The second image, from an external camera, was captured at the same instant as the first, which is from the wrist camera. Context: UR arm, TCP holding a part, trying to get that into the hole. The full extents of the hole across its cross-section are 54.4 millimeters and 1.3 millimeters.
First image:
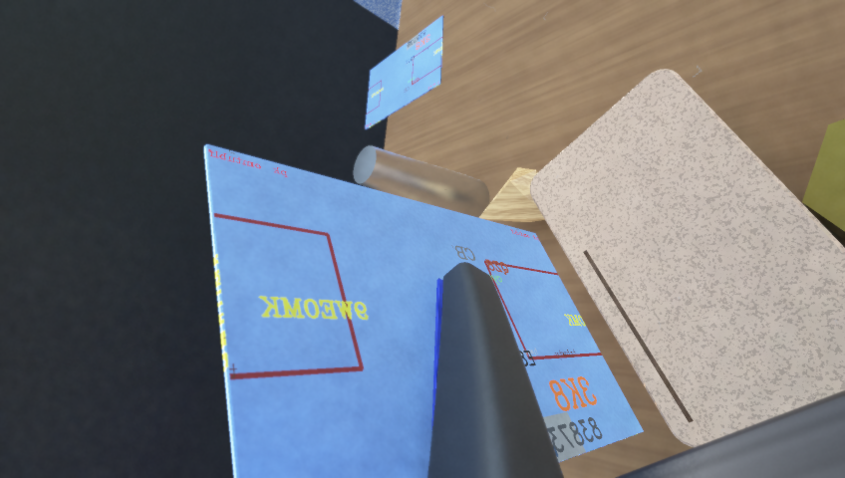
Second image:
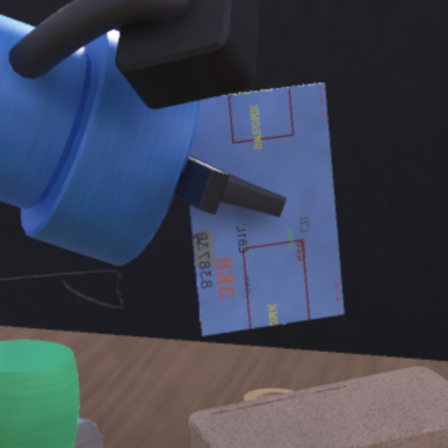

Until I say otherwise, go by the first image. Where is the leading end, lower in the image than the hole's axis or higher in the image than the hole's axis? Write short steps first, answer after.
Leading end at (581, 321), hole at (632, 328)
Gap along the axis ≈ 28.4 mm
Pushed straight in, it lands at (627, 319)
Its miss has a component of 8.4 px toward the top of the picture
Scale that way ≈ 3.53 px/mm
Offset = 8.4 / 3.53 = 2.4 mm
So: Higher
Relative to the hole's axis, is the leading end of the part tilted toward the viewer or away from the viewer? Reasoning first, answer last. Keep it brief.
Leading end at (581, 321)
50 mm back along its center line: (437, 315)
If it were straight, that would be at (443, 325)
The difference has a component of 5.9 px away from the viewer
At about 4.27 px/mm, that's 5.9 / 4.27 = 1.4 mm
Its rear end leans asin(1.4 / 50) = 2° that way, so its leading end points toward the viewer
So: Toward
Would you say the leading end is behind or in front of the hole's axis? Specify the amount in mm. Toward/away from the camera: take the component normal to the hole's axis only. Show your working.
The first image: leading end at (581, 321), hole at (632, 328)
The second image: leading end at (273, 325), hole at (276, 400)
Let g be the gap along the axis, d the offset away from the first image's camera, and s the offset downward in the first image
s ≈ -2.4 mm
In the first image it looks 11.3 mm out along the axis: 0.36 g + 0.93 d + 0.02 s = 11.3
In the second image it looks 26.8 mm out along the axis: 0.93 g + 0.35 d + 0.06 s = 26.8
Solving: g = 28.5 mm, d = 1.2 mm
So: Behind, 1.2 mm
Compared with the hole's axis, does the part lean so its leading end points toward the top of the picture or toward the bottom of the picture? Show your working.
Leading end at (581, 321)
50 mm back along its center line: (437, 315)
If it were straight, that would be at (443, 325)
The difference has a component of 10.5 px toward the top of the picture
At about 5.97 px/mm, that's 10.5 / 5.97 = 1.8 mm
Its rear end leans asin(1.8 / 50) = 2° that way, so its leading end points toward the bottom of the picture
So: Down
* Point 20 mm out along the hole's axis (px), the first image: (602, 329)
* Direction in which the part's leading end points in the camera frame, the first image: [0.71, 0.15, 0.69]
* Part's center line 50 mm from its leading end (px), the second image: (261, 190)
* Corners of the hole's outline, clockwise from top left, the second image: (207, 414), (343, 386), (344, 387), (208, 415)
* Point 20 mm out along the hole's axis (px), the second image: (269, 348)
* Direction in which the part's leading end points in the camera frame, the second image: [0.11, 0.99, 0.11]
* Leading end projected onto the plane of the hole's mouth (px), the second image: (283, 399)
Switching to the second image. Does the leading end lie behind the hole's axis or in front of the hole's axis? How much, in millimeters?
Behind, 0.8 mm
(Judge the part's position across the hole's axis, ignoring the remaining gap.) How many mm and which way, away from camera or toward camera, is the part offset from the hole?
0.8 mm away from the camera.
